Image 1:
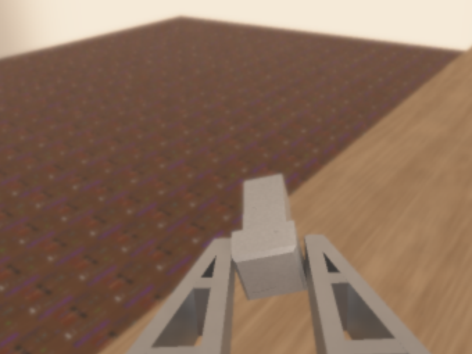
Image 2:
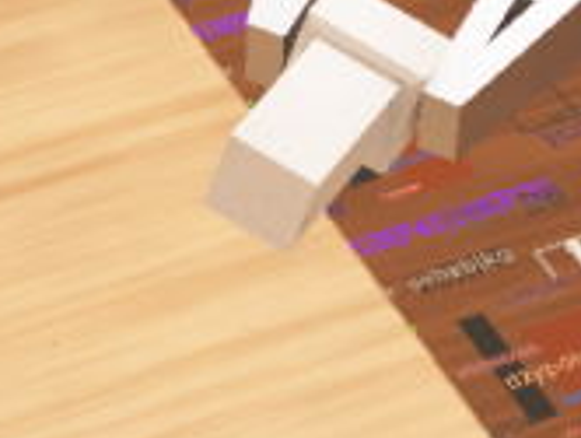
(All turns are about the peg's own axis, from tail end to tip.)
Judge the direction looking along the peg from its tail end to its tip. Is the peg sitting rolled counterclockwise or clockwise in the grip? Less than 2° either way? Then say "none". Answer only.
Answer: counterclockwise
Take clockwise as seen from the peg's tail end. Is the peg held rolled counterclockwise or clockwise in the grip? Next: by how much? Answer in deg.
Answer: counterclockwise, 11°
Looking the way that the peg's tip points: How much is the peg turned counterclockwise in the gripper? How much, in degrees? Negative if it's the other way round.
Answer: 11
